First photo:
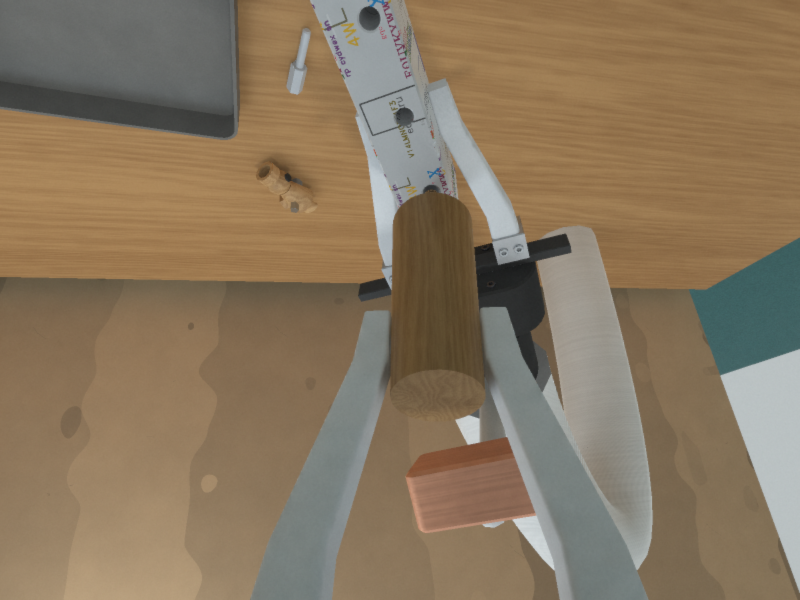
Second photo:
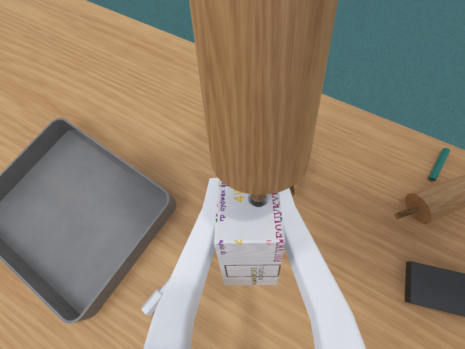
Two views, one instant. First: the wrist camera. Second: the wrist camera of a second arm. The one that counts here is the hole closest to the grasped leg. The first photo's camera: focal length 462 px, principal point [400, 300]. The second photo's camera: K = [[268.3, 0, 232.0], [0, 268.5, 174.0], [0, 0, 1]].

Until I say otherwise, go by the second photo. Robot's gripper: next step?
It's lined up and straight, so guide it straight in.
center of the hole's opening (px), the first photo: [431, 192]
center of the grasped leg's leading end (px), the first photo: [431, 195]
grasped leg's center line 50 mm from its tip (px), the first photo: [433, 271]
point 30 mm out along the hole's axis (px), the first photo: [432, 234]
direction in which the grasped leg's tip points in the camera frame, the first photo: [0.03, -0.72, 0.70]
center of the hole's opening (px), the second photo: [258, 198]
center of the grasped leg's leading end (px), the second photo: [258, 196]
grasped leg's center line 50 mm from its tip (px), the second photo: [260, 80]
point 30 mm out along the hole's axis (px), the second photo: [259, 142]
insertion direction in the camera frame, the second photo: [0.06, 0.65, 0.76]
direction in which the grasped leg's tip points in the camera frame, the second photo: [0.06, 0.65, 0.76]
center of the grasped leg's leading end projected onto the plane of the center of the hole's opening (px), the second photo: [258, 198]
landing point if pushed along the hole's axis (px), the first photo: [431, 193]
